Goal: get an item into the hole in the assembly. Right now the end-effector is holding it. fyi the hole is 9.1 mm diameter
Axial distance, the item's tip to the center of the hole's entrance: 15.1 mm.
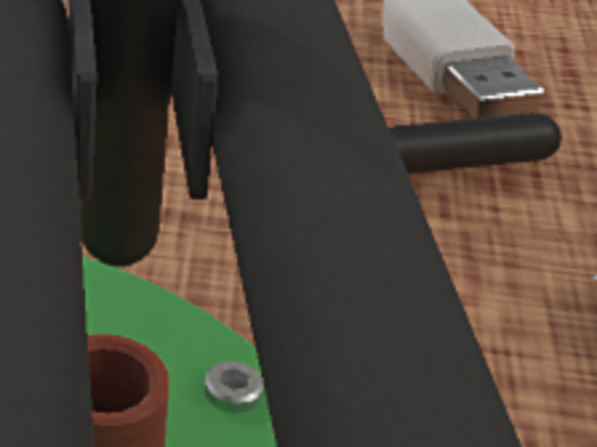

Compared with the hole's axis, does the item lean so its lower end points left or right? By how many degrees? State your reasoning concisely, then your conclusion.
Lower end at [117, 257]
20 mm back along its center line: [127, 80]
If it were straight, that would be at [125, 80]
The difference has a component of 2.1 px right
At about 11.22 px/mm, that's 2.1 / 11.22 = 0.2 mm
Its rear end leans asin(0.2 / 20) = 1° that way, so its lower end points left
Answer: 1 degree left
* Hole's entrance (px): [106, 375]
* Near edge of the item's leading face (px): [116, 269]
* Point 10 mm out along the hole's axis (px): [109, 298]
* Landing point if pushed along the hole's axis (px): [111, 375]
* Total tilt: 1 degree
